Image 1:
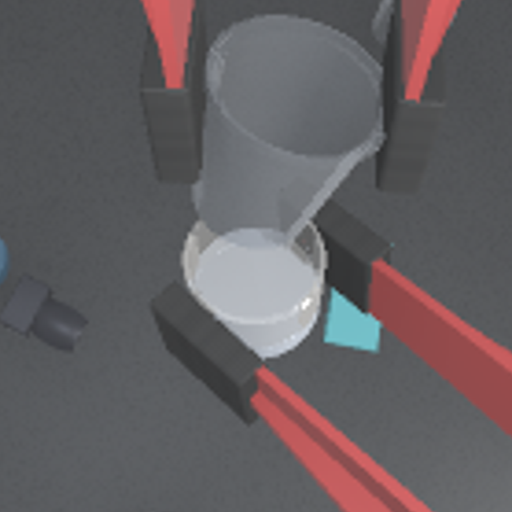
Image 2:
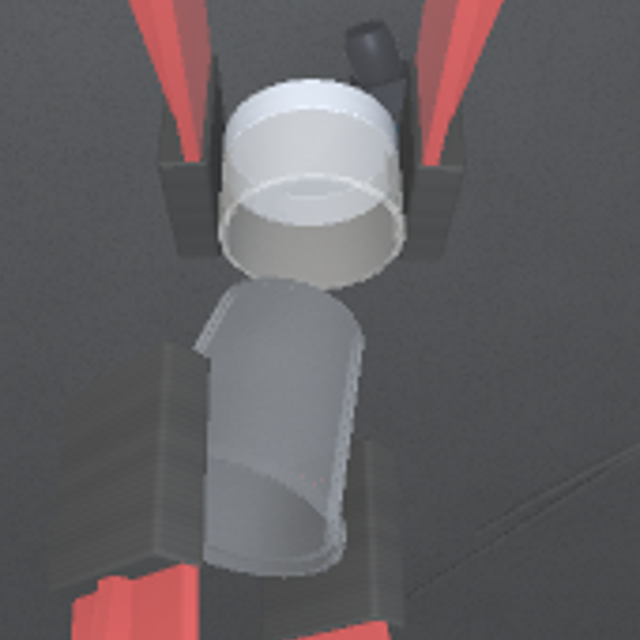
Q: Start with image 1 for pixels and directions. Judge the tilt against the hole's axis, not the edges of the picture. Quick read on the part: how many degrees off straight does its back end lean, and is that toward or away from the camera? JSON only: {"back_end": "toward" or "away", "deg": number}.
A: {"back_end": "away", "deg": 6}

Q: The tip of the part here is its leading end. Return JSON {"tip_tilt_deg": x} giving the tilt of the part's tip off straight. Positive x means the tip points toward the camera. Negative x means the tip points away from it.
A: {"tip_tilt_deg": 6}

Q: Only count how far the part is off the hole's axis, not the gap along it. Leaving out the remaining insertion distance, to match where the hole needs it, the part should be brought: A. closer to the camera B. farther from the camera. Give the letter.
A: A

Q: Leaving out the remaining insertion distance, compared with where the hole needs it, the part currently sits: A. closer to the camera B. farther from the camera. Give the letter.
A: B

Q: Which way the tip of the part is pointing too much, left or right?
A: It points too much to the left.
